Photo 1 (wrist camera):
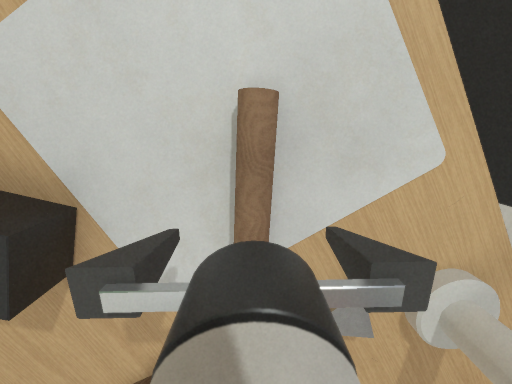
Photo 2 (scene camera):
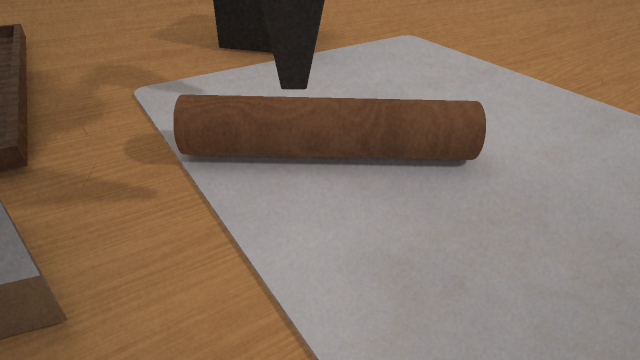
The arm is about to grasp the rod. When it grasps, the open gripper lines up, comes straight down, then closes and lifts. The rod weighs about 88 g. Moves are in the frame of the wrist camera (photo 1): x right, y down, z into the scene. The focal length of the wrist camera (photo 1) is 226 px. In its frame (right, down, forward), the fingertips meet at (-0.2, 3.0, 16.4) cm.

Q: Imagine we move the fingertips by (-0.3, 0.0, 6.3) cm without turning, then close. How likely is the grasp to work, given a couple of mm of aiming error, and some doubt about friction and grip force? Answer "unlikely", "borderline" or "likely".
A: likely

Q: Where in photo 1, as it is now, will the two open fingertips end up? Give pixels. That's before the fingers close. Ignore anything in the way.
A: (197, 222) and (302, 220)
